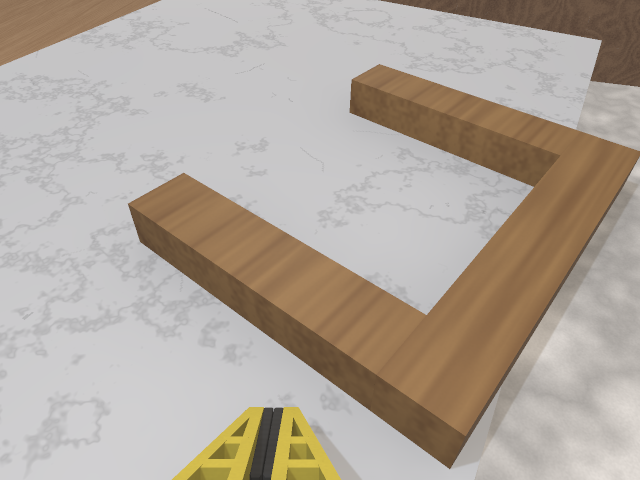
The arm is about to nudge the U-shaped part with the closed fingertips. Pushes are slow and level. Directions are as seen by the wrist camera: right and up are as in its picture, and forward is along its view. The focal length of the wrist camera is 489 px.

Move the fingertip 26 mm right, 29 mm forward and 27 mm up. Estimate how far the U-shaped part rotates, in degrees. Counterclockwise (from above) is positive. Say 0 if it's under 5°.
0
